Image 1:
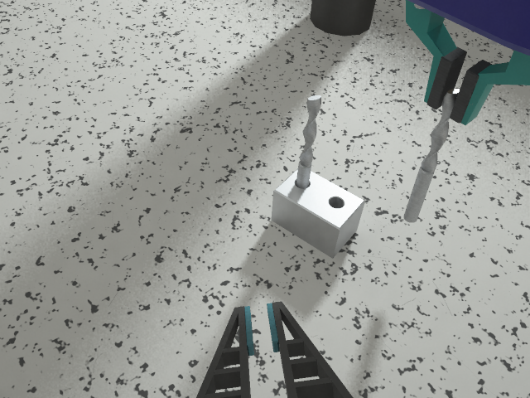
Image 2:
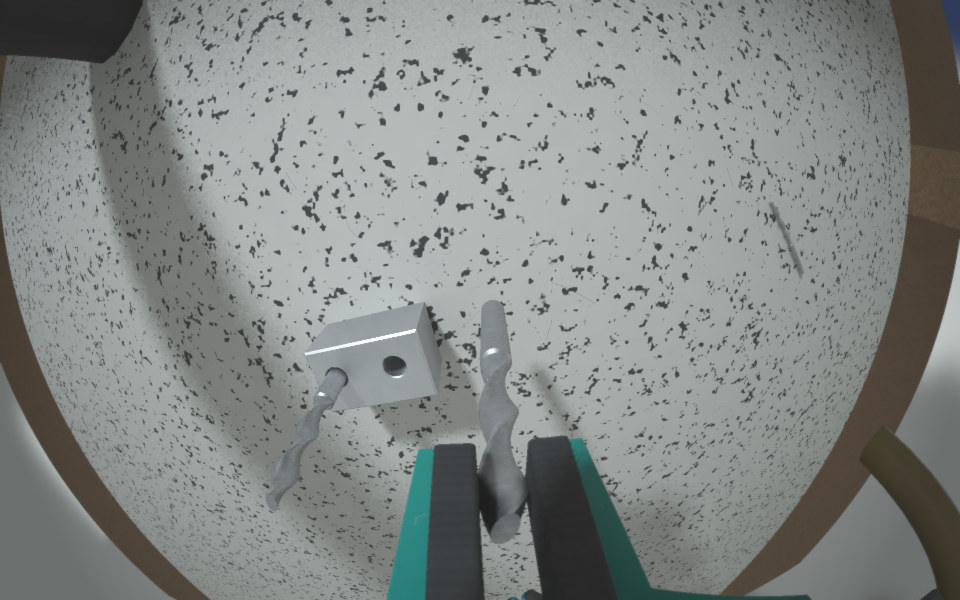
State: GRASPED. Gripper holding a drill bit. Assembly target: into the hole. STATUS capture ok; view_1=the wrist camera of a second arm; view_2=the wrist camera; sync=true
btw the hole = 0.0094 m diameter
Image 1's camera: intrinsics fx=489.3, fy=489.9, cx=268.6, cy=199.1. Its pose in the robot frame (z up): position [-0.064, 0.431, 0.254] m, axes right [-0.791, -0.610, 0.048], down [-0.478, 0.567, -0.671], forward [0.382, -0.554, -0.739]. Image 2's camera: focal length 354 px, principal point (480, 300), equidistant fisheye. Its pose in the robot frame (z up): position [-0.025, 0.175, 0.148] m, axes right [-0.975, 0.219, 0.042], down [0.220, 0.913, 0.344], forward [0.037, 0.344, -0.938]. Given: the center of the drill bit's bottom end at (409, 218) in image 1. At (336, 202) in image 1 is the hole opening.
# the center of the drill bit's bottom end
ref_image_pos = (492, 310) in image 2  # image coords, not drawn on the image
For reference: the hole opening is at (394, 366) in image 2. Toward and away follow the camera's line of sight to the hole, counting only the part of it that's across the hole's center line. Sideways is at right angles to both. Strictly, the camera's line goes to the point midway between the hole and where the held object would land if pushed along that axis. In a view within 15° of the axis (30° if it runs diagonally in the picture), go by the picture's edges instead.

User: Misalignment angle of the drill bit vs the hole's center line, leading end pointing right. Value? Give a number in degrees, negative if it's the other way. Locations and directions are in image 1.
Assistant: 2
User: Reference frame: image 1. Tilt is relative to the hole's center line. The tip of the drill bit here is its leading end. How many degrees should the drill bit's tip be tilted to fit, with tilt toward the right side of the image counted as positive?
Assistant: -2°
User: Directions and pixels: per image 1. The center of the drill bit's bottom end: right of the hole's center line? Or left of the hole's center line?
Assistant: right
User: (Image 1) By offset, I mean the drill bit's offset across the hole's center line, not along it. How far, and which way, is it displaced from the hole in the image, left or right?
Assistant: 44.8 mm right
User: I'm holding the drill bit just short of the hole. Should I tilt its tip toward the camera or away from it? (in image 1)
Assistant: Away from the camera.
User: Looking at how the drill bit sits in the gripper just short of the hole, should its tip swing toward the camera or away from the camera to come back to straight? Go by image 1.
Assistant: Its tip should swing 3° away from the camera.
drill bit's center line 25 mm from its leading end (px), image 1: (420, 188)
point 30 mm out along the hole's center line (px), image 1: (344, 167)
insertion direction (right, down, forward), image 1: [-0.05, 0.67, 0.74]
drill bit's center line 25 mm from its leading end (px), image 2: (494, 339)
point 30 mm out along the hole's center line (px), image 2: (378, 414)
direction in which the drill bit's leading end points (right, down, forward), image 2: [0.01, -0.31, 0.95]
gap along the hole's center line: 2.4 mm
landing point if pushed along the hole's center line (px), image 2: (492, 307)
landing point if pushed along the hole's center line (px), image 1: (408, 221)
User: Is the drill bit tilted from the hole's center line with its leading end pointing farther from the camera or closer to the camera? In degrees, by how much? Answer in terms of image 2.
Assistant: 1 degree farther
